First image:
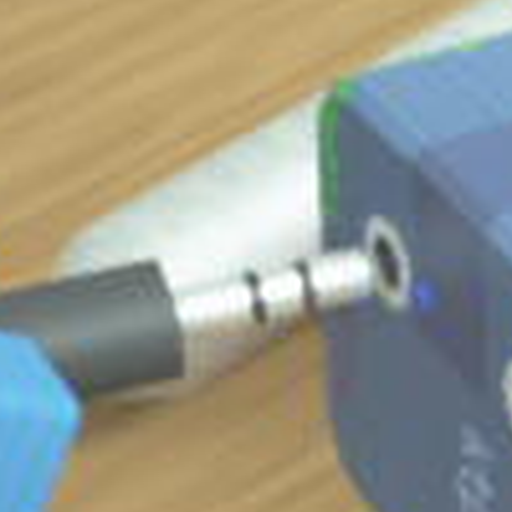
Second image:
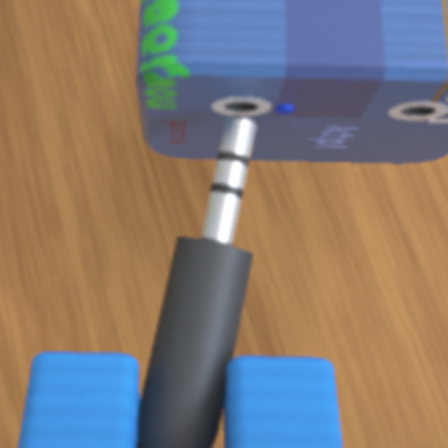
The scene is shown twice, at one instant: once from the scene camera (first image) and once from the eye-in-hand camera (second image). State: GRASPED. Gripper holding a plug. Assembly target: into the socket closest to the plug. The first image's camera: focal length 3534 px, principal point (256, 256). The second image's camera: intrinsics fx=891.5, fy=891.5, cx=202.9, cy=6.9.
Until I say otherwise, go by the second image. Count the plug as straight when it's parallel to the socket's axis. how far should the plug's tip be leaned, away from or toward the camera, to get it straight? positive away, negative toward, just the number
+3°
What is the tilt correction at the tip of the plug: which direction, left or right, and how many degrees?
Left, 12°
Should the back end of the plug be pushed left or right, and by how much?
Right, 12°
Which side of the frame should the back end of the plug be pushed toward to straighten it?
Right
